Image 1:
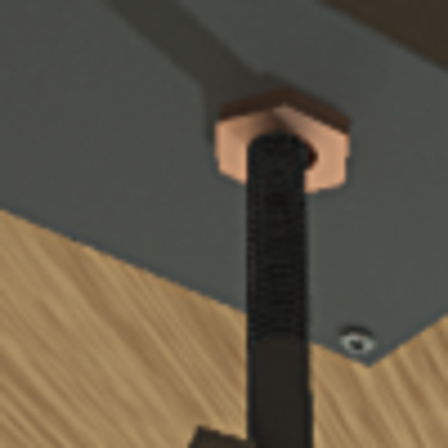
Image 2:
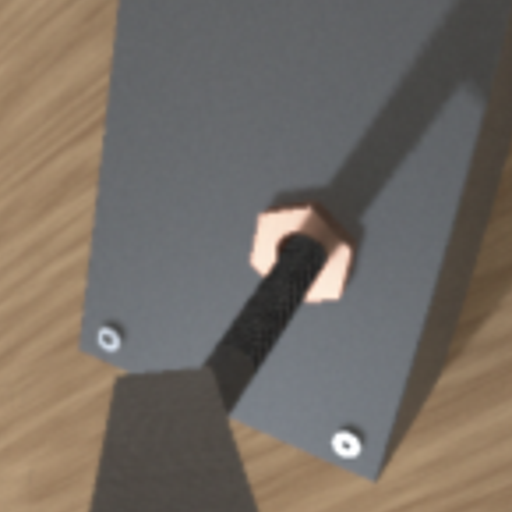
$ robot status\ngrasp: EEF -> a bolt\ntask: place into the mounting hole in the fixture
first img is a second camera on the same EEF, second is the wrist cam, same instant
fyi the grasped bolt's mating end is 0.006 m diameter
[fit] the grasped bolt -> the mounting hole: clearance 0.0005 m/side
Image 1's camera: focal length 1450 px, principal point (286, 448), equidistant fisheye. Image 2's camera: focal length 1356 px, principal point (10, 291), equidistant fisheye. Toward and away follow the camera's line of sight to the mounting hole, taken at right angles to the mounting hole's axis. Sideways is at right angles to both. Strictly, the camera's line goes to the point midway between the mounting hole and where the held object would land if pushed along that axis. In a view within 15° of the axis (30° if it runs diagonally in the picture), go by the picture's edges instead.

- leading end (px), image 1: (276, 147)
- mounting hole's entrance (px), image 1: (281, 153)
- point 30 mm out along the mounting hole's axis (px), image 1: (242, 418)
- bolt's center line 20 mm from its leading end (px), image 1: (278, 324)
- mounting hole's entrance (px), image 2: (299, 256)
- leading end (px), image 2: (307, 253)
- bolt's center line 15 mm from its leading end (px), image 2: (260, 323)
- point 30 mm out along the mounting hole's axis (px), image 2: (195, 376)
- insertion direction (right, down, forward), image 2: [0.55, -0.46, 0.70]
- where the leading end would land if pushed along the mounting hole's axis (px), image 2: (309, 251)
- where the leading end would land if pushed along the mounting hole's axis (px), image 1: (277, 143)

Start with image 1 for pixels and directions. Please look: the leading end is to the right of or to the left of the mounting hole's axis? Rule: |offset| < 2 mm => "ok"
ok

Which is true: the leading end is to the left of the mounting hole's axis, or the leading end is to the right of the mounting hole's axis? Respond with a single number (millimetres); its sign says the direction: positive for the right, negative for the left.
-0.6

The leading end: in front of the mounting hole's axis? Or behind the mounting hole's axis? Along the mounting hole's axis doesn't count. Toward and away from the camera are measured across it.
in front

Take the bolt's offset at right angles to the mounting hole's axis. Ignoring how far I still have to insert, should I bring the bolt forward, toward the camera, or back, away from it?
I should bring it back.

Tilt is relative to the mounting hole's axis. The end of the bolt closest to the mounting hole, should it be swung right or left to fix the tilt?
It should be swung right.

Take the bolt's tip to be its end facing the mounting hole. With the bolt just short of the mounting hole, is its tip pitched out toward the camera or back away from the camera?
Out toward the camera
